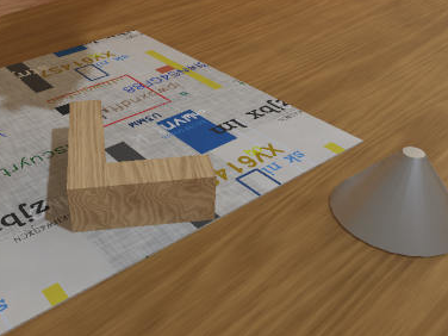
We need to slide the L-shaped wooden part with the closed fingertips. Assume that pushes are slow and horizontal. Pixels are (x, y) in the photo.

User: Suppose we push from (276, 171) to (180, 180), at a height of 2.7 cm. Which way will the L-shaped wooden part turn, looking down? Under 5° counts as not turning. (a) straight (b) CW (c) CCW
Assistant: b
